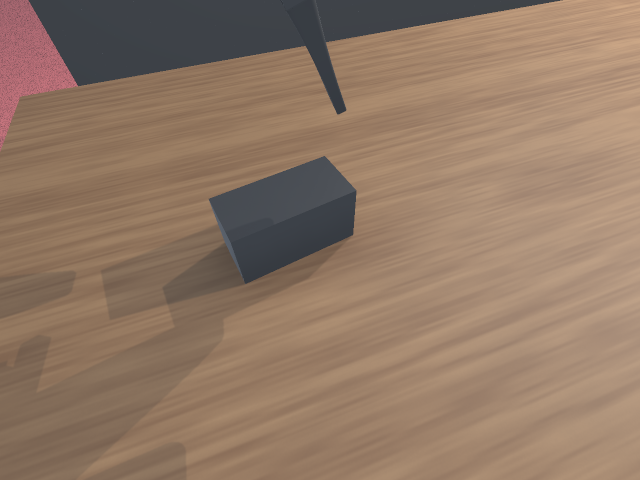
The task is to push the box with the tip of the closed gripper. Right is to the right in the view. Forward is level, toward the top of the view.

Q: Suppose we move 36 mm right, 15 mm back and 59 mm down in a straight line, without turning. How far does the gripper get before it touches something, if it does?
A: All the way
